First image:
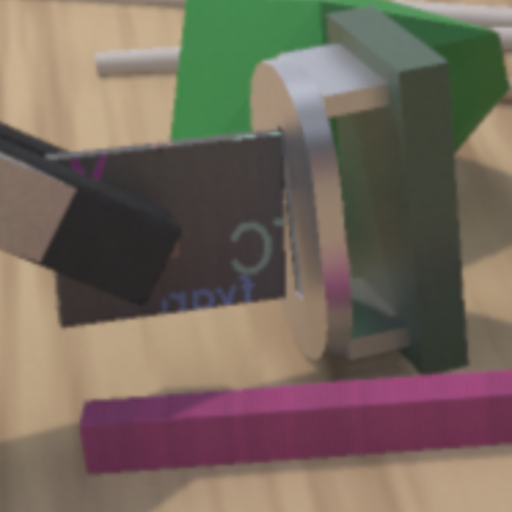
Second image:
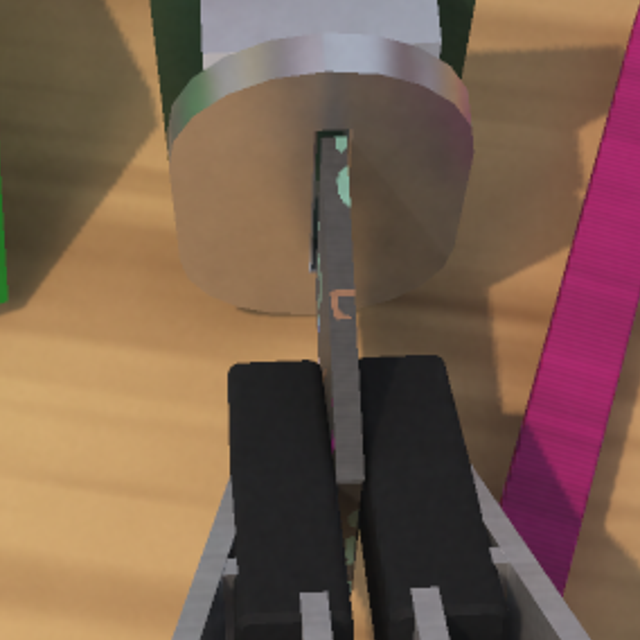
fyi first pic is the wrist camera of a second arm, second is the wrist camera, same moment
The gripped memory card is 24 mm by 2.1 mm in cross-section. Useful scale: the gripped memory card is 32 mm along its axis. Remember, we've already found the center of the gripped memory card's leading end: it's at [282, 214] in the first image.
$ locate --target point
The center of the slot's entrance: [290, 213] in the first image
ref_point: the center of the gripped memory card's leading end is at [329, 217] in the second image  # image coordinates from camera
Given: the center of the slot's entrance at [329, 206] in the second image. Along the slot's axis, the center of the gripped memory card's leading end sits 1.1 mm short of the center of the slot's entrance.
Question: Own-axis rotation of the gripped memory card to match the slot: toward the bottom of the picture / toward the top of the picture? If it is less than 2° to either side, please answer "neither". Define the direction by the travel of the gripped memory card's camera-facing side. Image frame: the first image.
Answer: neither

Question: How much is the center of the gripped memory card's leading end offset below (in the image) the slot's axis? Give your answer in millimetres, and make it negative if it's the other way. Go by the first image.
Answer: 0.0

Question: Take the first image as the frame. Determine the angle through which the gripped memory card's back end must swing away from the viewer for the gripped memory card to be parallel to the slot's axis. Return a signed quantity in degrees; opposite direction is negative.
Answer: 0

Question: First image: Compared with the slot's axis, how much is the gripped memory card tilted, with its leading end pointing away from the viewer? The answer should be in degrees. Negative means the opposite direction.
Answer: 0

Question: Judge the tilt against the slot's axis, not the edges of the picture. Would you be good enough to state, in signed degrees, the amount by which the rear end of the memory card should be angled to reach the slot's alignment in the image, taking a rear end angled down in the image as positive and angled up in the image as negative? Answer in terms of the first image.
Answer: +5°

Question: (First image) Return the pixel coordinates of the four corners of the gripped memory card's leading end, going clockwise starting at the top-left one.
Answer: [278, 129], [282, 133], [287, 298], [282, 292]

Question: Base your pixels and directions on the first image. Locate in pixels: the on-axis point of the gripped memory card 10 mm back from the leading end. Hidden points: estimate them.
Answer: [212, 223]

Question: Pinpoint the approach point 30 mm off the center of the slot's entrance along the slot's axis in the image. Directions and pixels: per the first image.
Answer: [78, 258]

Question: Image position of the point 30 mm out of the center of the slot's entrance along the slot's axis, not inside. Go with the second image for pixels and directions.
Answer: [351, 519]

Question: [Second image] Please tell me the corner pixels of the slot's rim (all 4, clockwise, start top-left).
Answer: [317, 132], [349, 130], [339, 270], [311, 271]

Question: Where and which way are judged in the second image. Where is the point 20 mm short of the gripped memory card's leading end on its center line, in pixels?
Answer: [338, 413]

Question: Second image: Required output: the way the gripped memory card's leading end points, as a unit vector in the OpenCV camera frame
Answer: [-0.01, -0.89, 0.45]

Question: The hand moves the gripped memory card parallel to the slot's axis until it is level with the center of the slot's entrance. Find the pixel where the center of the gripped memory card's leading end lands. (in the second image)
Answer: [329, 206]

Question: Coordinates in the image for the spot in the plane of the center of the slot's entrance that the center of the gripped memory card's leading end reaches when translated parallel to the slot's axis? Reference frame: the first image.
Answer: [290, 213]

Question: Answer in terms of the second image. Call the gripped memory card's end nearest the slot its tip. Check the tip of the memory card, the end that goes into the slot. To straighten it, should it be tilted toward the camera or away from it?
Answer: Toward the camera

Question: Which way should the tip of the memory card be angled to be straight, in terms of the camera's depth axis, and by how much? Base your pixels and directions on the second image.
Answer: Toward the camera, 5°
